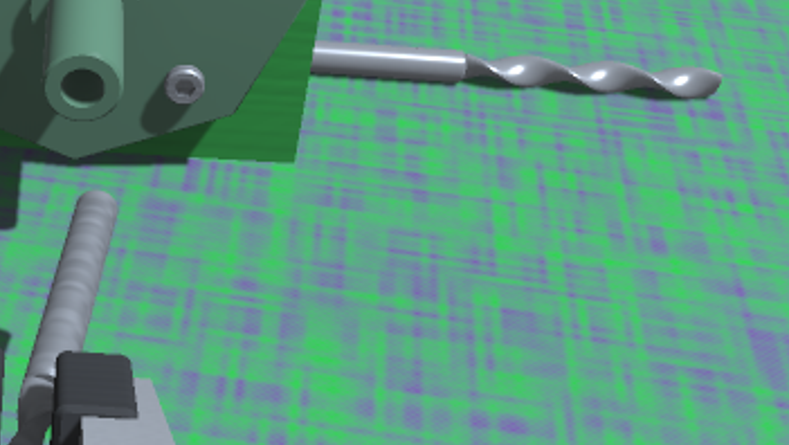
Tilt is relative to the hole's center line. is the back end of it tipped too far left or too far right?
left
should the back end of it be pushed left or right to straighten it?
right
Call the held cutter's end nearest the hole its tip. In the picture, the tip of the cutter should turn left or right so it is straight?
left
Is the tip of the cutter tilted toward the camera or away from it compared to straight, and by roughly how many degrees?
Away from the camera, 3°
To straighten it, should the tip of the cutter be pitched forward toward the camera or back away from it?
The tip should be pitched forward toward the camera.
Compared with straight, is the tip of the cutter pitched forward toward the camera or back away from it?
The tip is pitched back away from the camera.
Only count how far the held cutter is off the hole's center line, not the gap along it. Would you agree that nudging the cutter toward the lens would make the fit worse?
No
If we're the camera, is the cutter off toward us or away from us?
away from us
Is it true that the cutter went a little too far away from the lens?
Yes
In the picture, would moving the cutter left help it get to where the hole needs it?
Yes
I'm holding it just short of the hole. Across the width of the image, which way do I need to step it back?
To the left.
